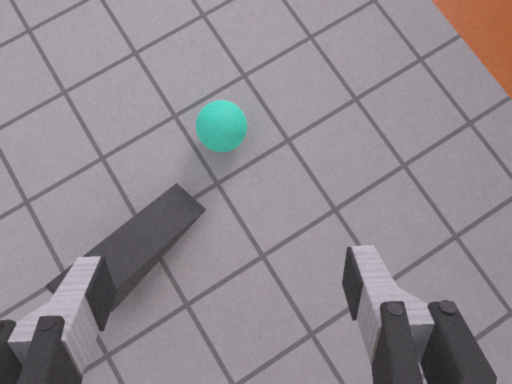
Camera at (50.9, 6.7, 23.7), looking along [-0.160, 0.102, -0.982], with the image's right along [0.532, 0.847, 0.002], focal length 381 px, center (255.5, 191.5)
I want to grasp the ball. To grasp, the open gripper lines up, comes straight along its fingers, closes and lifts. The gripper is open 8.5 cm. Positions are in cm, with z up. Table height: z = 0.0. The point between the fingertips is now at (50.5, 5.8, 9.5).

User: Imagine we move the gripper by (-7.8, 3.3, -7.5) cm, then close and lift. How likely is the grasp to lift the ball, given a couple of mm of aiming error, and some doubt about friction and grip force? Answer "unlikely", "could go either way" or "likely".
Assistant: could go either way

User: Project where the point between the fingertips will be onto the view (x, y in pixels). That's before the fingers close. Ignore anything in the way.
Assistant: (216, 126)
